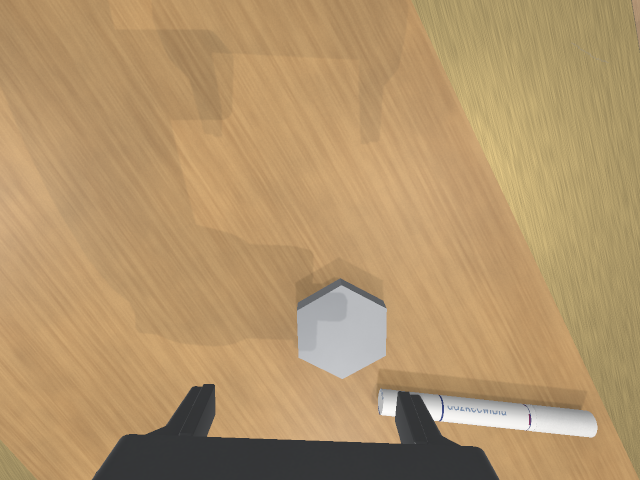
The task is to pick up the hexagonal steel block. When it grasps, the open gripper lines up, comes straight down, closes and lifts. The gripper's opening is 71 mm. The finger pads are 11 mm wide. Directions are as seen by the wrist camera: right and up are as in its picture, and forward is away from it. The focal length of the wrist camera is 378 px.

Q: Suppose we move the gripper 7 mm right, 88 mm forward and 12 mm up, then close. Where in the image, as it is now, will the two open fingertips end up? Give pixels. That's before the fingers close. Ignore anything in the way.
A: (265, 319) and (378, 324)

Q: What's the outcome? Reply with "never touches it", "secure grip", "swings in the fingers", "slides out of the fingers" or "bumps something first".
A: bumps something first
